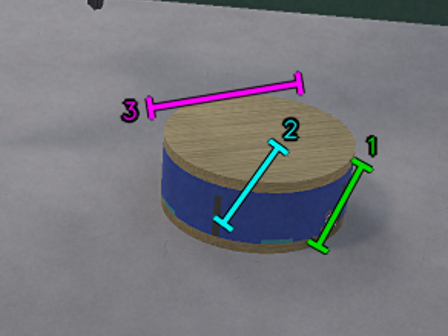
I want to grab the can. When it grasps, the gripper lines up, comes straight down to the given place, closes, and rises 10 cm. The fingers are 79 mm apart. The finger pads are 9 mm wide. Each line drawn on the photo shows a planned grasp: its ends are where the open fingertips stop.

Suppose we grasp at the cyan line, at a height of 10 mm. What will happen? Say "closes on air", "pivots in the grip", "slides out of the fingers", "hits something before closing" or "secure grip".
hits something before closing
